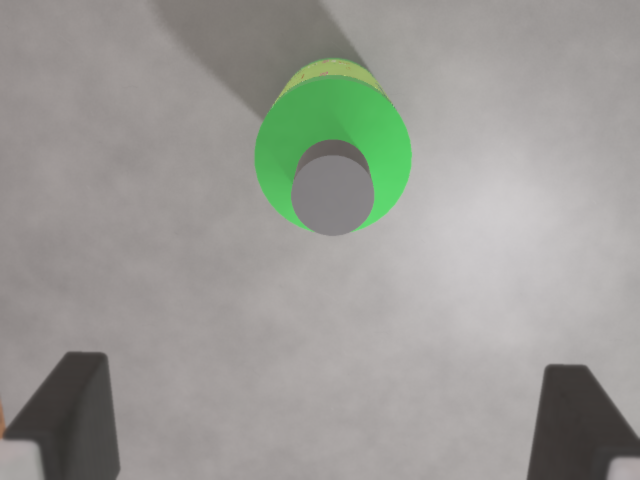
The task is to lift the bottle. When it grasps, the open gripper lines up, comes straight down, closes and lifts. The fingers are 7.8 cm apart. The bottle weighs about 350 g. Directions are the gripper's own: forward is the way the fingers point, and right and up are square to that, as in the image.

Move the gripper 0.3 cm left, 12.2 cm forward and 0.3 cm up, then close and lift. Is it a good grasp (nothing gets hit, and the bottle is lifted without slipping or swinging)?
Yes
